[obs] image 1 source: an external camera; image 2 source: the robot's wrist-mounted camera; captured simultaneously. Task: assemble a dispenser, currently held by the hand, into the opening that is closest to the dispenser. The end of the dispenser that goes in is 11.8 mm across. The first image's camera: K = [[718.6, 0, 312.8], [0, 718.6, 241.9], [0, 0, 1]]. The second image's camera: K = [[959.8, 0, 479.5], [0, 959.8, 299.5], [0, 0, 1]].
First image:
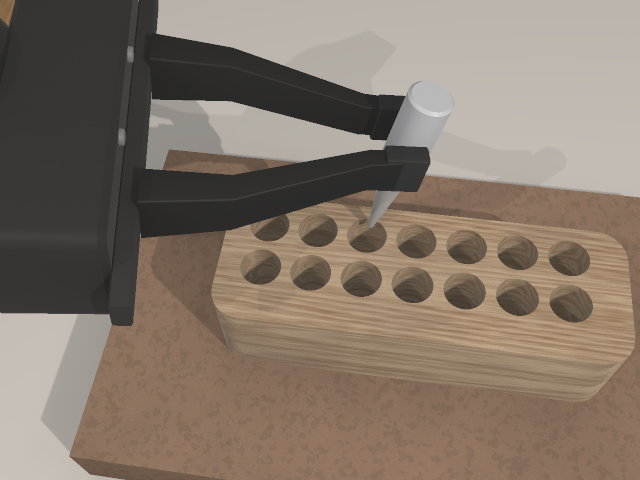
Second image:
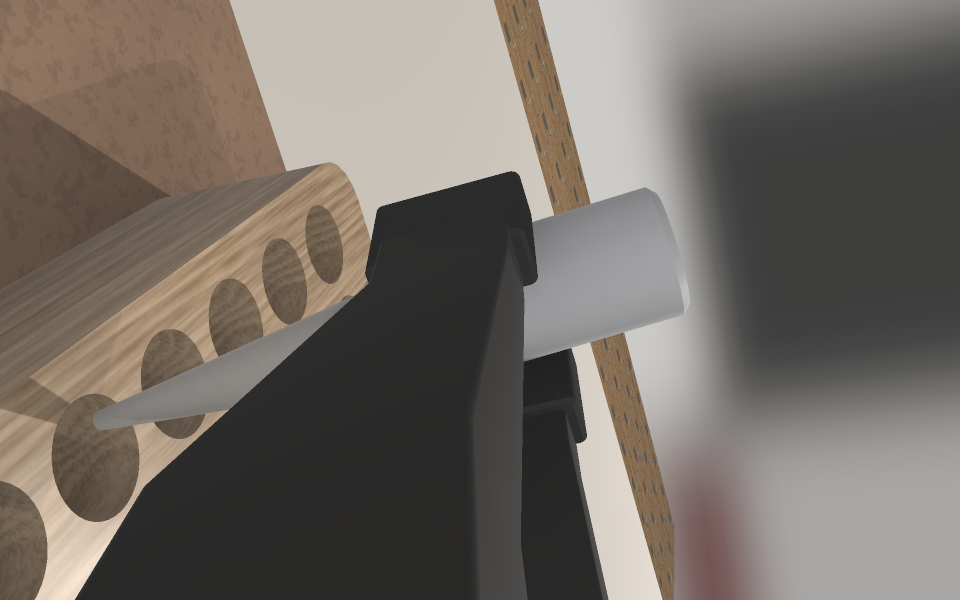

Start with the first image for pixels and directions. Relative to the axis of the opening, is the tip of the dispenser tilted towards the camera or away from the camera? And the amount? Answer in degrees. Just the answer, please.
towards, 2.8 degrees
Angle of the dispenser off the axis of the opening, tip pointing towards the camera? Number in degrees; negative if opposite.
2.8
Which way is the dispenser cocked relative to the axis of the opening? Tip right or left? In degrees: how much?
left, 13.0 degrees
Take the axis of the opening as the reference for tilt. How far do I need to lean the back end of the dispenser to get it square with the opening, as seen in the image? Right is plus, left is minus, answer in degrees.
-13.0°
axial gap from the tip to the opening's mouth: 1.3 mm
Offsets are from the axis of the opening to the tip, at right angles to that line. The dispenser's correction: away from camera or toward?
Toward the camera.
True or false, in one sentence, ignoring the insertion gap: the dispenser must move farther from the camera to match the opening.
False, it must not move farther from the camera.
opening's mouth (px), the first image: (366, 235)
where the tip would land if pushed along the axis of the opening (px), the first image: (370, 226)
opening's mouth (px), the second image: (98, 457)
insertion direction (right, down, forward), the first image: [0.03, 0.53, 0.85]
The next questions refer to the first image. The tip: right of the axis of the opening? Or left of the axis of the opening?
right
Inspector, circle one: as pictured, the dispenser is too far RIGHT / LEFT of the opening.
Right
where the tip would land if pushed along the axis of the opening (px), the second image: (89, 422)
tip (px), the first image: (370, 225)
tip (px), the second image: (98, 421)
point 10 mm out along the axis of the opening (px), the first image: (367, 221)
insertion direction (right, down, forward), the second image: [-0.94, 0.15, 0.29]
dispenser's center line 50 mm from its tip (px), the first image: (409, 144)
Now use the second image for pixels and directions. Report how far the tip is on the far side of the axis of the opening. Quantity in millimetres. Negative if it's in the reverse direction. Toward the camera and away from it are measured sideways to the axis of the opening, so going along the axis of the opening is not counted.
-1.0
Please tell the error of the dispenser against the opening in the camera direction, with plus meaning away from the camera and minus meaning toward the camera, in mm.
-1.0 mm
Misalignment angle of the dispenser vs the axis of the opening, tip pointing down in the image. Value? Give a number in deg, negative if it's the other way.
8.6
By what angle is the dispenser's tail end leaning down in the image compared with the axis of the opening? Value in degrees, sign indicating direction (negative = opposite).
-8.6
